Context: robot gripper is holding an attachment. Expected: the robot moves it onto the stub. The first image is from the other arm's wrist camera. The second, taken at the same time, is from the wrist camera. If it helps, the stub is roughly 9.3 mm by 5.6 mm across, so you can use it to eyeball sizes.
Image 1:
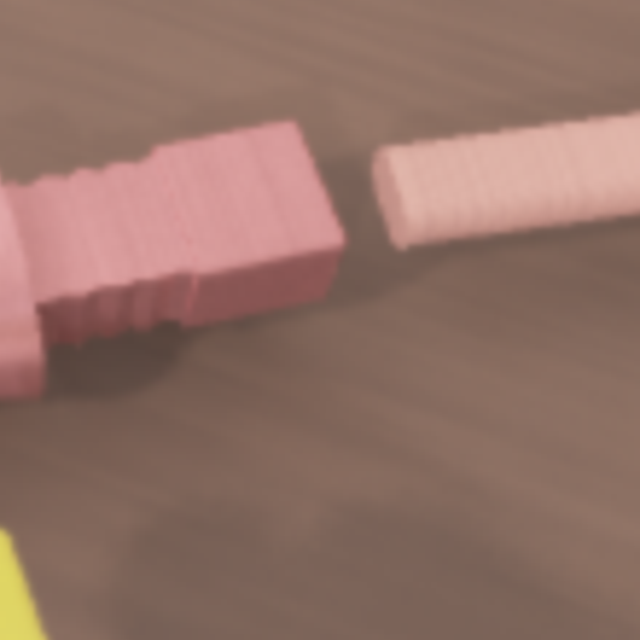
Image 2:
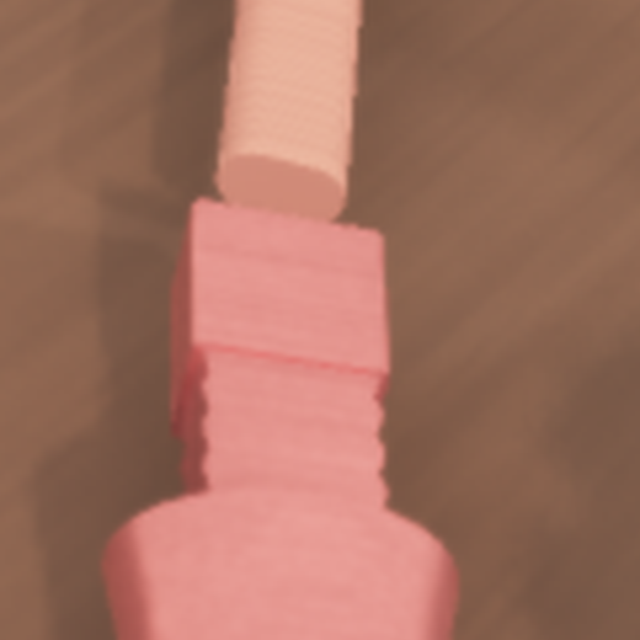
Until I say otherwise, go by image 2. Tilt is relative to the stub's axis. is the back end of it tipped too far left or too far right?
right
